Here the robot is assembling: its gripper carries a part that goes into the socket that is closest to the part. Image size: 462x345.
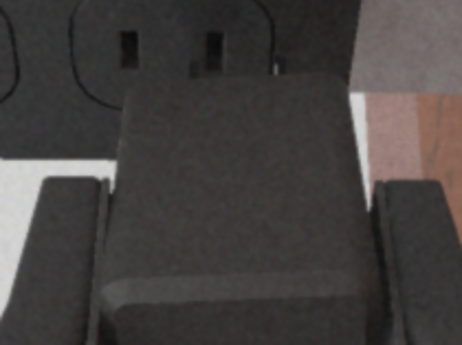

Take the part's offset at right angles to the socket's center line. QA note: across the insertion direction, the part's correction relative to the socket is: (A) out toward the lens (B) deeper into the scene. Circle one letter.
A

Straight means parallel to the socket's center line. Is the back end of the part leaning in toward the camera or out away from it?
toward

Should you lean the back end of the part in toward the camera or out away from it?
away

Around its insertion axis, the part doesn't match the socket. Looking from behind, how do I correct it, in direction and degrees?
Clockwise by 5°

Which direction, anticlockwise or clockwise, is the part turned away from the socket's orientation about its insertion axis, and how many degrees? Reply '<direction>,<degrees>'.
anticlockwise,5

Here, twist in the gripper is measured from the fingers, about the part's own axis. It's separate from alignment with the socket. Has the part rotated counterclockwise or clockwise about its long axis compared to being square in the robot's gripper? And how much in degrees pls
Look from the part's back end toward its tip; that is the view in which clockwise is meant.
4° counterclockwise

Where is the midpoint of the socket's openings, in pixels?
[172, 52]

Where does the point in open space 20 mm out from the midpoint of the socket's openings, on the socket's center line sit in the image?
[169, 147]

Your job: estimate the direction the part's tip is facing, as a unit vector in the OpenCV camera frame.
[0.01, -0.63, 0.78]

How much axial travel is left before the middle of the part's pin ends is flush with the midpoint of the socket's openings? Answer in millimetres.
2.5 mm

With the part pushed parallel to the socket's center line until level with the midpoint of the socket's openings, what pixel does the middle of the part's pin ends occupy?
[237, 64]

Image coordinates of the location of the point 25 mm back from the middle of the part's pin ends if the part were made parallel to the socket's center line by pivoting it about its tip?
[241, 199]
